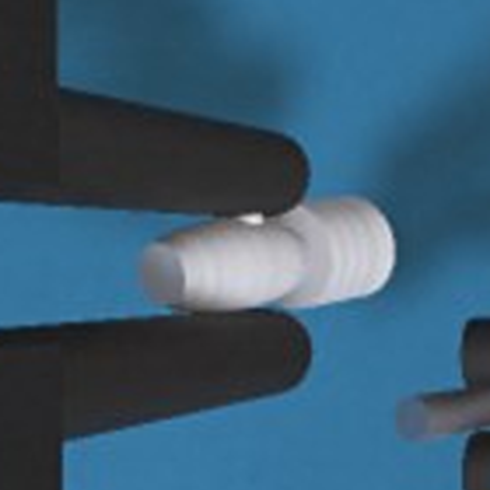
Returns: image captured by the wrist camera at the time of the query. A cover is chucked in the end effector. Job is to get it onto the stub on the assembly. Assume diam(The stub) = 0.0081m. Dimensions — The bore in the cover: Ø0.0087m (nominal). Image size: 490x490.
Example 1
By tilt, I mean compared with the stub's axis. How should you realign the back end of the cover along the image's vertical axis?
Tilt it up
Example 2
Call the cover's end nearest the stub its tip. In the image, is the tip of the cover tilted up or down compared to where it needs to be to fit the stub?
up
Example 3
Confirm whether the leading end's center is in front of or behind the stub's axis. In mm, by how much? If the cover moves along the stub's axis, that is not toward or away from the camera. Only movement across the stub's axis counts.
3.4 mm in front
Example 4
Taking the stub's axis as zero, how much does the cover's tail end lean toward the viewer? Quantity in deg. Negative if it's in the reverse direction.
5
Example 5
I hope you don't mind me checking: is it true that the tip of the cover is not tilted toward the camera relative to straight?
Yes
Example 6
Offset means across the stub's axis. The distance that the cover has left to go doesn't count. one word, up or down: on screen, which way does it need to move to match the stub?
down
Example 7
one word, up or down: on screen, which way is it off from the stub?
up
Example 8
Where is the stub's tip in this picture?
[411, 419]
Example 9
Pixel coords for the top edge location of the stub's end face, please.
[409, 395]
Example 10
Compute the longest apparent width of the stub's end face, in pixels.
47
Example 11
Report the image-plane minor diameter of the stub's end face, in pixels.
35
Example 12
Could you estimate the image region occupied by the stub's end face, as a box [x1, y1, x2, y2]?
[393, 395, 428, 442]
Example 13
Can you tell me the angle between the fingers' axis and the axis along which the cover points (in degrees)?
18
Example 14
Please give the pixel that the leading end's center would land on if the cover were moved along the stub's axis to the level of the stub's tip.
[413, 246]
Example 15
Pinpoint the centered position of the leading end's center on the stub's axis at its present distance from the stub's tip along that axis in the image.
[351, 429]
